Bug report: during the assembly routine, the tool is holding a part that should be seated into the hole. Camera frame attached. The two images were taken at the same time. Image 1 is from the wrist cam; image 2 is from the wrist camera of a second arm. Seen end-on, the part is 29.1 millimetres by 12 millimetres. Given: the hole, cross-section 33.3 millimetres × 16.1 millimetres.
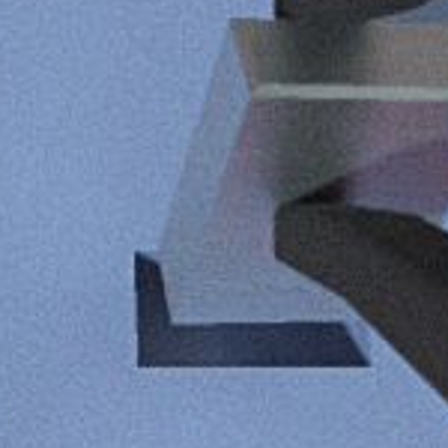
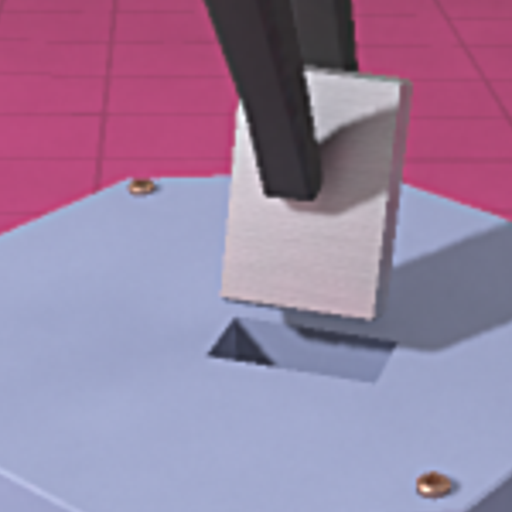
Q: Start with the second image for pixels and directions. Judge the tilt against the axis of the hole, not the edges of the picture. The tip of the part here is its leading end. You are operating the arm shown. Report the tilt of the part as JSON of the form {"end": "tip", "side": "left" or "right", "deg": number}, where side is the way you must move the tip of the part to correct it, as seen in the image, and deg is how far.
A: {"end": "tip", "side": "right", "deg": 7}
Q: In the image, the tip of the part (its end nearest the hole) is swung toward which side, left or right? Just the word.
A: left
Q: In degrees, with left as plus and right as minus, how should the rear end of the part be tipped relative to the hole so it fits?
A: +7°
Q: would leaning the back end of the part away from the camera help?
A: no
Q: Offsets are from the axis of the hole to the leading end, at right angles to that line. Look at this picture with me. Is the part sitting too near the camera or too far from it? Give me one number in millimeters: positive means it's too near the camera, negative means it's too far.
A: -0.9 mm
